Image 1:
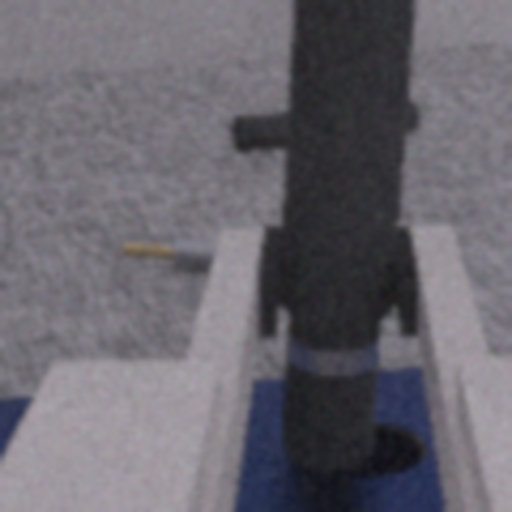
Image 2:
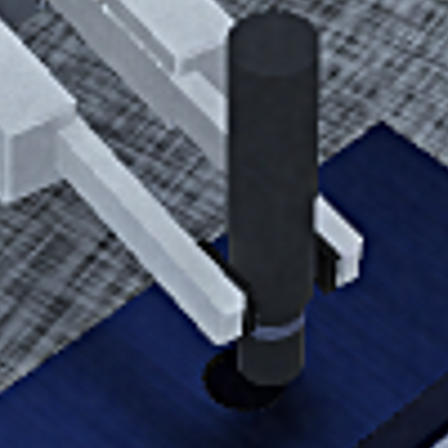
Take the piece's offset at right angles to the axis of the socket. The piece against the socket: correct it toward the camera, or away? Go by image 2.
toward the camera
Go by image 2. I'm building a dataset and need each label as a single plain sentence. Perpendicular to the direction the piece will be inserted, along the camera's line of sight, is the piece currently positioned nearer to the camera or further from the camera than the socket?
It is positioned further from the camera.
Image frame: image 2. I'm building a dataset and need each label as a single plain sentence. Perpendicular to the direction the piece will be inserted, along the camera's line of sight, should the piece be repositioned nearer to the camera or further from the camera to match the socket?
It should be repositioned nearer to the camera.
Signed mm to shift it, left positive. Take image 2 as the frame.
4.5 mm
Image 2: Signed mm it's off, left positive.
-4.5 mm
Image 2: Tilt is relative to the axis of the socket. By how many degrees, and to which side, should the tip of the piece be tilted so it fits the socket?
3° to the left
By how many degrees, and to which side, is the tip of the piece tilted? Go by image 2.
3° to the right
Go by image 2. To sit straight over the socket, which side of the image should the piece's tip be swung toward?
Left
